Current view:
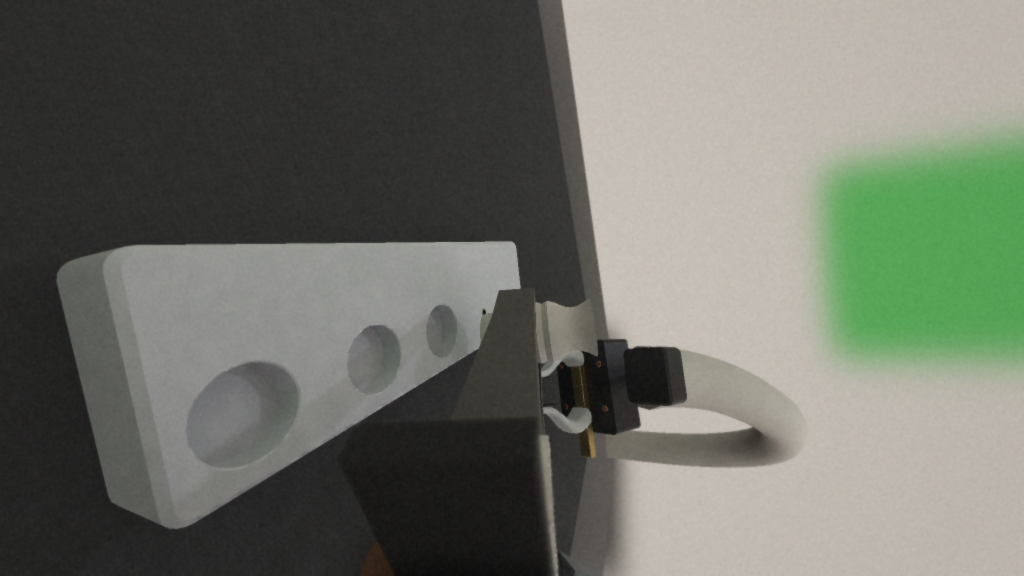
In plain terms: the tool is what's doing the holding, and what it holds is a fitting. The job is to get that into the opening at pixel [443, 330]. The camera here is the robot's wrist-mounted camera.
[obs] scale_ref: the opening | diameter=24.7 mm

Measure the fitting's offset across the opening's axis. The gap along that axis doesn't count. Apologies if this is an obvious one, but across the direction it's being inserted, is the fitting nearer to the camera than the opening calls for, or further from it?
further
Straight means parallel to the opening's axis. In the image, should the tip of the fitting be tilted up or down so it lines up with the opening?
up
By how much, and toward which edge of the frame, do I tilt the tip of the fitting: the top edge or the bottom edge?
5° toward the top edge
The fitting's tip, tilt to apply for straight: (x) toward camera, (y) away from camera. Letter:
y
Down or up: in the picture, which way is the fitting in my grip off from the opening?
down
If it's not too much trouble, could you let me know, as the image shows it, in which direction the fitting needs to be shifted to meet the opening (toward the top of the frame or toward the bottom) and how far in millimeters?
Toward the top of the frame, 3.8 mm
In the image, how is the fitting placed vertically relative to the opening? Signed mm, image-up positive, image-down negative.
-3.8 mm
